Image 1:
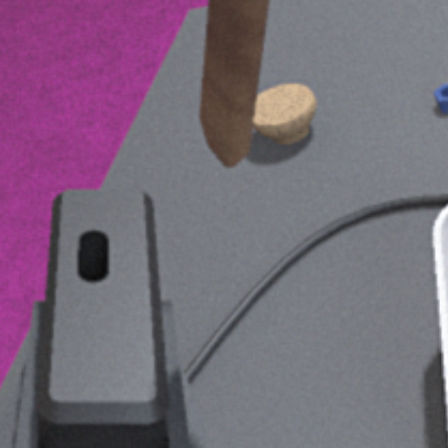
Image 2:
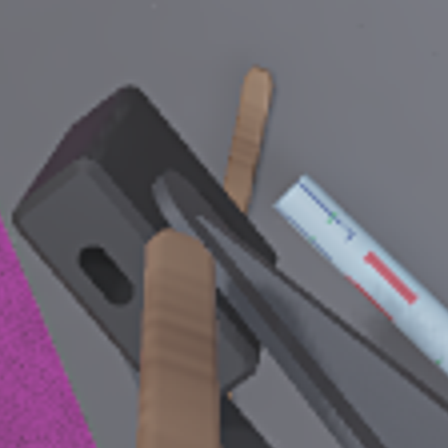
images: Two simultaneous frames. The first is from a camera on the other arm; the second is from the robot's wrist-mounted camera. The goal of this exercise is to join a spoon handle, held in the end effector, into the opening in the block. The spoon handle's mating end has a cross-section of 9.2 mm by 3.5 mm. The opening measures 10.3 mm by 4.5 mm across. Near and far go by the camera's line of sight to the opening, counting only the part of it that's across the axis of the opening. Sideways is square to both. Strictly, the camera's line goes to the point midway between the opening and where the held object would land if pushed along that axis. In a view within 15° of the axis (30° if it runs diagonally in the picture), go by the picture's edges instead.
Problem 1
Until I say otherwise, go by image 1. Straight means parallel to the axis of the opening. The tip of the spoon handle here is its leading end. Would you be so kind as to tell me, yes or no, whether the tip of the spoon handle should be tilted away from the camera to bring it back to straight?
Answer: No
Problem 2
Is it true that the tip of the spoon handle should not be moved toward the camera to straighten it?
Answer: No
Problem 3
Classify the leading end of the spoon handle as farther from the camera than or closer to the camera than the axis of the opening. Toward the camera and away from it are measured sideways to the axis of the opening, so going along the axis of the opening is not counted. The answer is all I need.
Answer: Farther
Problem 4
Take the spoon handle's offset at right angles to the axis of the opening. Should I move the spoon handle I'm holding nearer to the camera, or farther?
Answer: I should move it nearer.
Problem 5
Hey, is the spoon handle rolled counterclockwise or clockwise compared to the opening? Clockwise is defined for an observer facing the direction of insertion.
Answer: Counterclockwise
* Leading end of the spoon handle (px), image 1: (221, 153)
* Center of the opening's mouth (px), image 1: (93, 255)
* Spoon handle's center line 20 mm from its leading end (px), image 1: (233, 41)
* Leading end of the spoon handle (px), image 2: (180, 240)
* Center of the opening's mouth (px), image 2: (106, 275)
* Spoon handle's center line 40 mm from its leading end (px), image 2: (179, 424)
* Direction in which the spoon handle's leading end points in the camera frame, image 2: [-0.02, -0.36, 0.93]
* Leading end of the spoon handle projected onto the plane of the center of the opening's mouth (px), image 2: (195, 198)
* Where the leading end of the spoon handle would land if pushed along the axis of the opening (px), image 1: (215, 249)
